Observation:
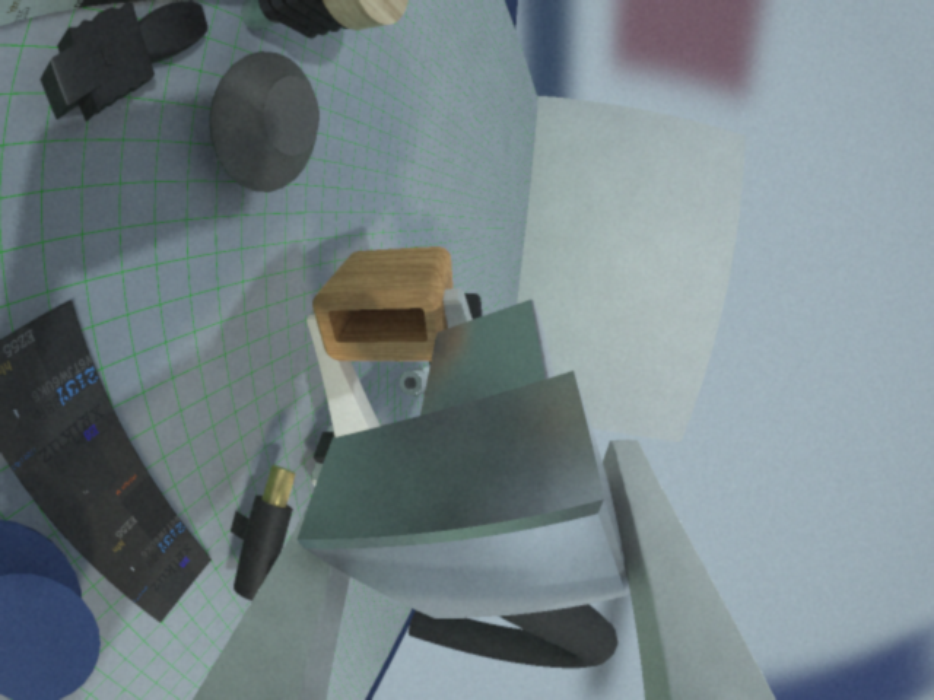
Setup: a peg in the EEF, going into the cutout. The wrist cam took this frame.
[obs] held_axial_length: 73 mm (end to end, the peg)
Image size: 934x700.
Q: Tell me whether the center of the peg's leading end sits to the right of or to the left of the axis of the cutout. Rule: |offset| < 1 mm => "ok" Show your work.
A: Tip at [490, 331], cutout at [377, 326]
Gap along the axis ≈ 3.2 mm
Pushed straight in, it lands at [490, 325]
Its miss has a component of 110.7 px to the right
Scale that way ≈ 3.29 px/mm
Offset = 110.7 / 3.29 = 33.6 mm
Answer: Right

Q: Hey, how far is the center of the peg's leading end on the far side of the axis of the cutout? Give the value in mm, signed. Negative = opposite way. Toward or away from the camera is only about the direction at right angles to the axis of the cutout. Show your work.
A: Tip at [490, 331], cutout at [377, 326]
Gap along the axis ≈ 3.2 mm
Pushed straight in, it lands at [490, 325]
Its miss has a component of 26.5 px nearer to the camera
Scale that way ≈ 2.78 px/mm
Offset = 26.5 / 2.78 = 9.5 mm
Answer: -9.5

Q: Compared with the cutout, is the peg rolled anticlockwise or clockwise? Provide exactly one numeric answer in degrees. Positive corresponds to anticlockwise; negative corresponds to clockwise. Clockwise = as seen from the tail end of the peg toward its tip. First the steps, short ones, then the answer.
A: Across its tip, its midline runs from [443, 347] to [539, 314]
Matched to the cutout, that would run from [438, 332] to [541, 331]
So it's rolled about 22° anticlockwise
Answer: +22

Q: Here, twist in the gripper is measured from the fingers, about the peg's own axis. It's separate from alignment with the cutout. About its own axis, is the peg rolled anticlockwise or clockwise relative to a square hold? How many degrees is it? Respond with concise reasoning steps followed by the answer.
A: Across its tip, its midline runs from [443, 347] to [539, 314]
Square in the fingers, that would run from [438, 332] to [541, 331]
So it's rolled about 22° anticlockwise
Answer: Anticlockwise, 22°

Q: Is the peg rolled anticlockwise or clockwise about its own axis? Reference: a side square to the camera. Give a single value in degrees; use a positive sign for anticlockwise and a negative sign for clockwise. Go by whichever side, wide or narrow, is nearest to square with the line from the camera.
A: +22

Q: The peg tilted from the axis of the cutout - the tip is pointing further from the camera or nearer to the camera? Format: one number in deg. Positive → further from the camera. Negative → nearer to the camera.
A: -1
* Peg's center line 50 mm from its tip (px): [489, 477]
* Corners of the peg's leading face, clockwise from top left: [435, 333], [532, 298], [545, 330], [451, 360]
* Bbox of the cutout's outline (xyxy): [327, 307, 428, 342]
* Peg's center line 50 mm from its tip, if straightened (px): [490, 473]
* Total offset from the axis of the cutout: 35.0 mm
